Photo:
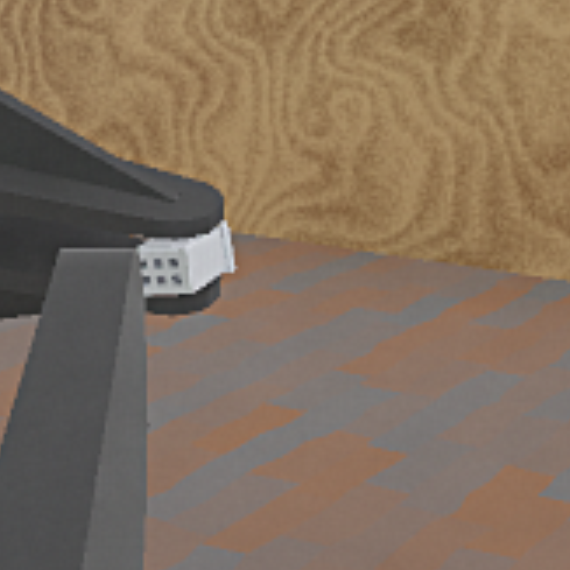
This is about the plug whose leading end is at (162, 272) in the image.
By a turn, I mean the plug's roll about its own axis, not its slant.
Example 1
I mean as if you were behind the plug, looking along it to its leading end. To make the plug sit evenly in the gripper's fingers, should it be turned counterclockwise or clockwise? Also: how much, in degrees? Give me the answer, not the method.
16 degrees counterclockwise
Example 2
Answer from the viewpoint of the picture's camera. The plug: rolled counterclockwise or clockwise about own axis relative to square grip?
Counterclockwise
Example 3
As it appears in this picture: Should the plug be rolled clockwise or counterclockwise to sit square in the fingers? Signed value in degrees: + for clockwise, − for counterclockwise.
16
